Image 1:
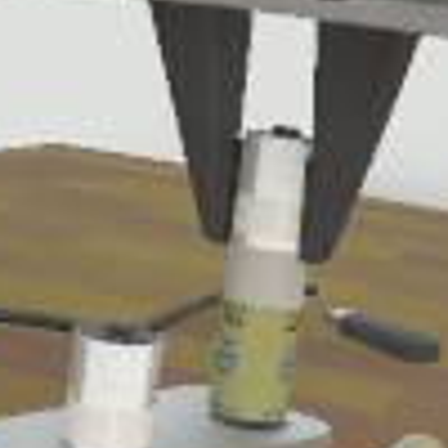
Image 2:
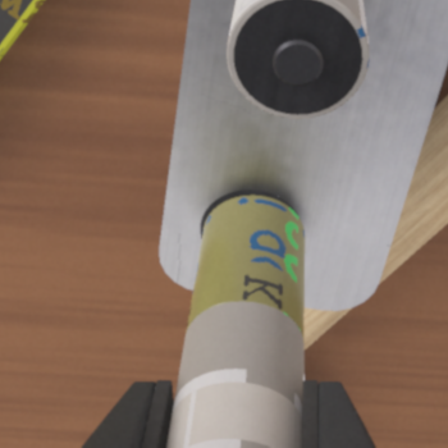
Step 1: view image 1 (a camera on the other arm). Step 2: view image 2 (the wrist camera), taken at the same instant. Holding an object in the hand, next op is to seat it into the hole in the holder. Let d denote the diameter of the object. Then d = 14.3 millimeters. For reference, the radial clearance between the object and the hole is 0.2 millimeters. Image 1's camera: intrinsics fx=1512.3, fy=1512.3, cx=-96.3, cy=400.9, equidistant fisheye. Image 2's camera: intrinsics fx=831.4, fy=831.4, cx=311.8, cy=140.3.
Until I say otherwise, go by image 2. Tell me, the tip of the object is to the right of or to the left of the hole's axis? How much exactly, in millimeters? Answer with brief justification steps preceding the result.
Tip at (254, 234), hole at (251, 231)
Gap along the axis ≈ 1.4 mm
Pushed straight in, it lands at (255, 227)
Its miss has a component of 3.1 px right
Scale that way ≈ 7.02 px/mm
Offset = 3.1 / 7.02 = 0.4 mm
So: Right, 0.4 mm

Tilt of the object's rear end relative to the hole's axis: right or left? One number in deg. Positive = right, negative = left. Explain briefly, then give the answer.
Tip at (254, 234)
30 mm back along its center line: (238, 408)
If it were straight, that would be at (238, 403)
The difference has a component of 1.0 px right
At about 9.05 px/mm, that's 1.0 / 9.05 = 0.1 mm
Its rear end leans asin(0.1 / 30) = 0° that way
So: 0

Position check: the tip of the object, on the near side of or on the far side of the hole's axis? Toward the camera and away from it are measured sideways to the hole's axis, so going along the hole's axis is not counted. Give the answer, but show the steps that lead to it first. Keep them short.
Image 2: tip at (254, 234), hole at (251, 231)
Image 1: tip at (245, 411), hole at (248, 419)
Let g be the gap along the axis, d the offset away from image 2's camera, and s the offset to the right in image 2
s ≈ 0.4 mm
In image 2 it looks 0.3 mm out along the axis: 0.62 g + 0.79 d = 0.3
In image 1 it looks 1.2 mm out along the axis: 0.96 g + 0.23 d + 0.14 s = 1.2
Solving: g = 1.4 mm, d = -0.7 mm
So: Near side

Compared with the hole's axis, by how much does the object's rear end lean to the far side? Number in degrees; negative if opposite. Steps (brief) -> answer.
If it were straight, the object would be seen about 38° from end-on
It's seen about 40° from end-on
Its rear end leans 40 - 38 = 2° to the far side, so its tip points to the near side
So: 2
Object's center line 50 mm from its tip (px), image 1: (286, 134)
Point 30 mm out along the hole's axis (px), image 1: (271, 255)
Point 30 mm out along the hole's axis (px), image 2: (234, 397)
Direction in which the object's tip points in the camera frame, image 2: [0.00, -0.55, 0.83]
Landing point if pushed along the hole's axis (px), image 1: (244, 418)

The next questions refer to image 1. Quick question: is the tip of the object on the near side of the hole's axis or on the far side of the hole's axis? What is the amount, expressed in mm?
Near side, 0.4 mm
